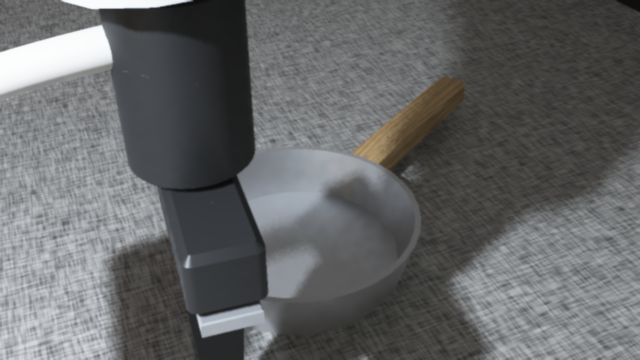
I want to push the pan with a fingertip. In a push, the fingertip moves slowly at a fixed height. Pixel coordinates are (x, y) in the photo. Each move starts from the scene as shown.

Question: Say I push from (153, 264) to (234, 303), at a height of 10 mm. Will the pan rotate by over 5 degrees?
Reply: Yes

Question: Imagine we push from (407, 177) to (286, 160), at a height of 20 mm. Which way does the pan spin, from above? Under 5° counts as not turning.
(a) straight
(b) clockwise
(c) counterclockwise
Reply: c

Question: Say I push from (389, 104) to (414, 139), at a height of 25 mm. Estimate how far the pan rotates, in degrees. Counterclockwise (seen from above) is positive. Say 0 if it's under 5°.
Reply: -16

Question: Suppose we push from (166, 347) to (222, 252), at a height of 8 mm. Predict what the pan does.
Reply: It slides, and turns clockwise by about 25° (seen from above).

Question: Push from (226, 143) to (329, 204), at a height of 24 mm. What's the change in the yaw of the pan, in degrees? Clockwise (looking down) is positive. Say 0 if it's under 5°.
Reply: 15

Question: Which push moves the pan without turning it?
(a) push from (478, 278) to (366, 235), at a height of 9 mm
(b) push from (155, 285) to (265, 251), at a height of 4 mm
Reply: (b)

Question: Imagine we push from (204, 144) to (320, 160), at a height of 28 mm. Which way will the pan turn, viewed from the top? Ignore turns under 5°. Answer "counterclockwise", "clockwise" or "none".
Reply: clockwise

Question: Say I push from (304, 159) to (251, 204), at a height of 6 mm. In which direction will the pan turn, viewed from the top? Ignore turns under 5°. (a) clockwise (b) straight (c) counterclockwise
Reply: c
